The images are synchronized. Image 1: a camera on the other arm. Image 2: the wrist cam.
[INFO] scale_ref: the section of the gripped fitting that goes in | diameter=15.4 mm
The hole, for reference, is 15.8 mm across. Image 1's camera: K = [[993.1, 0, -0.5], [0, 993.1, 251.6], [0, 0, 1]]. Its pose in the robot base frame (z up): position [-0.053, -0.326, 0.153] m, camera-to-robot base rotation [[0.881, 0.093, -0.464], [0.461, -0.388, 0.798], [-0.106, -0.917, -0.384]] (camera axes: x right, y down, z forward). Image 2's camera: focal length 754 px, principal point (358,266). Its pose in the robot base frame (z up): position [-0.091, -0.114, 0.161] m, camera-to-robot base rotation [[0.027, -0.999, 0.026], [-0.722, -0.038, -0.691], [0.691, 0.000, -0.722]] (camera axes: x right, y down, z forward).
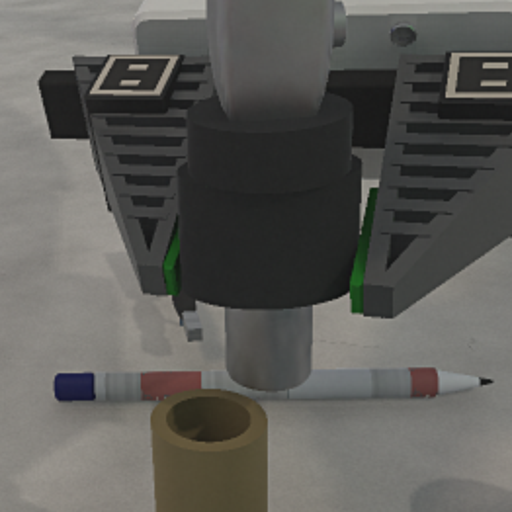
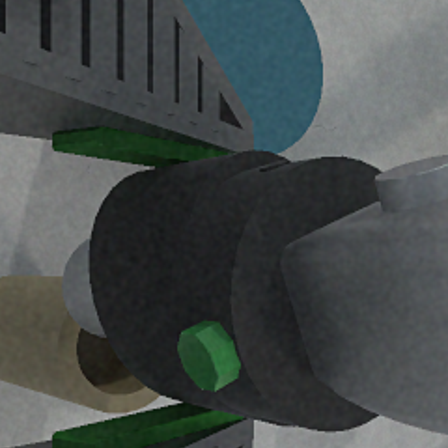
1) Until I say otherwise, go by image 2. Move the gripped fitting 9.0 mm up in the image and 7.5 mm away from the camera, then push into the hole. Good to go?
Not yet. That move goes the wrong way. Shift the gripped fitting 9.0 mm down in the image and 7.5 mm away from the camera. Then guide it straight in.
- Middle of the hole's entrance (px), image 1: (208,418)
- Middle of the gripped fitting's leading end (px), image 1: (268,371)
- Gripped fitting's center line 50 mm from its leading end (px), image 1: (267,109)
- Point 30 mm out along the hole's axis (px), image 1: (203,273)
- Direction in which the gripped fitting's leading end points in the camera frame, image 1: [0.11, 0.92, 0.38]
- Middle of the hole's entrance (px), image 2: (124,345)
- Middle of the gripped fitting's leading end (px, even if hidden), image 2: (112,284)
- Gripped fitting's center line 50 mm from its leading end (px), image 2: (345,293)
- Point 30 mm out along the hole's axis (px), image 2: (232,362)
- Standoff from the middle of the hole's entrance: 8.3 mm
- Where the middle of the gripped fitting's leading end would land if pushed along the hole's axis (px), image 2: (87,283)
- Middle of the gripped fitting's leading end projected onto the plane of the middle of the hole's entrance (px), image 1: (268,409)

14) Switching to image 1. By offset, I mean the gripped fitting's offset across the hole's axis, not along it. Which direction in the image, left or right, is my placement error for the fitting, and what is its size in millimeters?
Right, 11.1 mm

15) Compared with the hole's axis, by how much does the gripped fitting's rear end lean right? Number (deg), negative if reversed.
0

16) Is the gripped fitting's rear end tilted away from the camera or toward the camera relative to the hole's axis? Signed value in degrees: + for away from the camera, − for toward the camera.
0
